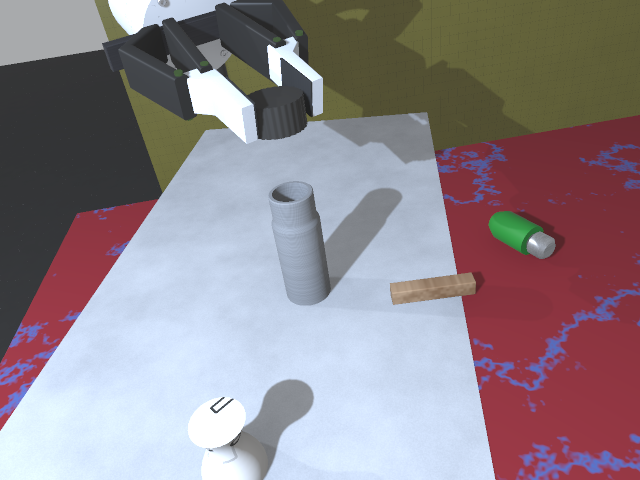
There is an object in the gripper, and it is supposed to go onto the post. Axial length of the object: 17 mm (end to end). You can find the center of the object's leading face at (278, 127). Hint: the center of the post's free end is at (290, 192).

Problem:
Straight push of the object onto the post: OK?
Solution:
Yes. It's lined up and straight, so slide it straight on.
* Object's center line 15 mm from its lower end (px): (273, 101)
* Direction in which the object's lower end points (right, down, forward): [0.12, 0.81, 0.57]
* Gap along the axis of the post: 4.19 cm
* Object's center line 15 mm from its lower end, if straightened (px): (273, 101)
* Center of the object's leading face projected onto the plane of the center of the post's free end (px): (290, 192)
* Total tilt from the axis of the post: 0.3°
